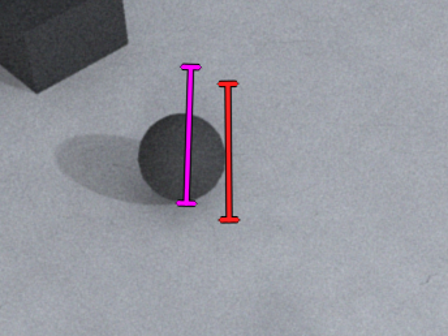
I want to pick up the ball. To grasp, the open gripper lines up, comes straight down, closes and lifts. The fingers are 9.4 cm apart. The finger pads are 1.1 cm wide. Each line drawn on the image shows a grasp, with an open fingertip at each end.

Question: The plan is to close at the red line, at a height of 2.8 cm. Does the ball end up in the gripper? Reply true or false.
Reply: false
